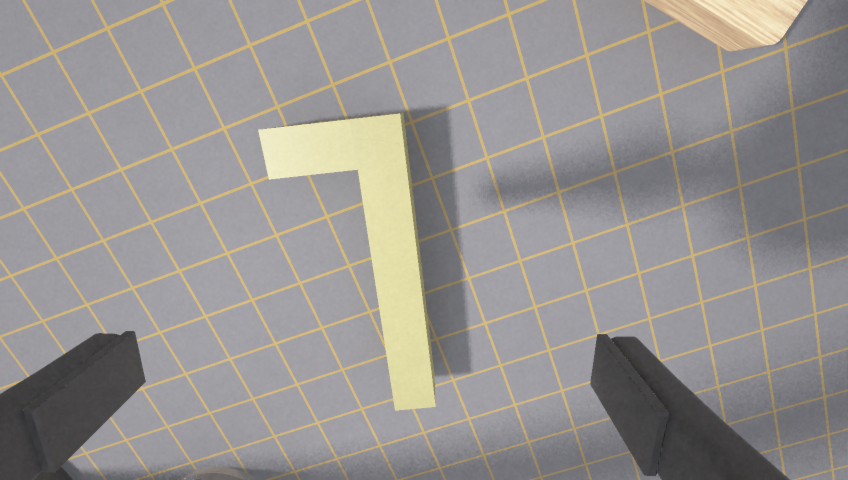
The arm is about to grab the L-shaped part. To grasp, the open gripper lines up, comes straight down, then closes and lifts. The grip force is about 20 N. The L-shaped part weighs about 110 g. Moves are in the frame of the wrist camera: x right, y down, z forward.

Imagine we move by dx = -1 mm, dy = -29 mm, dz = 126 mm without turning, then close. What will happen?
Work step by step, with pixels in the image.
Open fingertips: (297, 235) and (495, 236)
Their height above the table: 6 mm
Way in: clear.
The fingers overlap it by 24 mm from their tips.
Width at the pads: 22 mm
Once gripped, the pads press on it about 5° from head-on.
Weight: about 110 g
Center of mass: (382, 243), 6 mm horizontally from the middle of where it's gripped
The pads can hold that.
Answer: It's held firmly, and lifts cleanly.

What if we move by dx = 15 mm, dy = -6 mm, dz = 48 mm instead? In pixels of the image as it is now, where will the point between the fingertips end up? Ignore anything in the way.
(430, 299)

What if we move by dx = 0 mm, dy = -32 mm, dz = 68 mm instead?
(390, 225)
